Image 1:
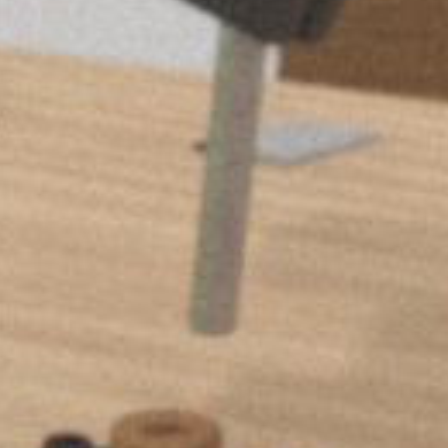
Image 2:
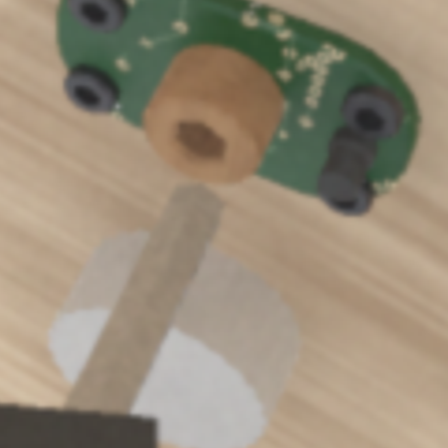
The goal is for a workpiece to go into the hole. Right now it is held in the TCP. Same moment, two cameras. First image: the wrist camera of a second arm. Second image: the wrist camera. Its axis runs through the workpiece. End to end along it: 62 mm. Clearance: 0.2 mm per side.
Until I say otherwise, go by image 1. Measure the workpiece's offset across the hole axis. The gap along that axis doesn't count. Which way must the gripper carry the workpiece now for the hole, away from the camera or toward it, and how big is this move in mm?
Toward the camera, 3.9 mm.

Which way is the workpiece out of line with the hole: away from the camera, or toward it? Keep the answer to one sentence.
It is out of line away from the camera.

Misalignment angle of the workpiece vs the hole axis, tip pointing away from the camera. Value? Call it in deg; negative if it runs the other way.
-8.2

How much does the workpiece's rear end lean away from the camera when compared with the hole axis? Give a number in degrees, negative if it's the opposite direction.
8.2

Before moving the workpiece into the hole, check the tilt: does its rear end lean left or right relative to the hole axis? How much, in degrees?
Right, 5.2 deg

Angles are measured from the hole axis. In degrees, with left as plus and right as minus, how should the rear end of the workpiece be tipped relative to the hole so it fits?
+5.2°

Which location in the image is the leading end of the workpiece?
[211, 332]

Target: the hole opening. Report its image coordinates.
[166, 426]

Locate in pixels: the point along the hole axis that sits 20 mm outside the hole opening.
[167, 265]

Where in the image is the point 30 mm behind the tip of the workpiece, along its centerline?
[238, 80]

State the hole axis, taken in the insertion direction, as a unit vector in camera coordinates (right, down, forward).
[0.00, 0.95, 0.33]

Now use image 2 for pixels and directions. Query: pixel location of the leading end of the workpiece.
[199, 202]

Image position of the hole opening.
[198, 144]

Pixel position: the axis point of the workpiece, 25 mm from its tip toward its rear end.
[109, 385]

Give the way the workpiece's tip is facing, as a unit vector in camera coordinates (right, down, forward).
[0.45, -0.68, 0.58]

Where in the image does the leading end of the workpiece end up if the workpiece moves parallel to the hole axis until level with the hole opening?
[237, 126]

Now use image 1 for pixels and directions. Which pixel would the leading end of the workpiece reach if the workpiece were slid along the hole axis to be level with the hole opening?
[209, 415]
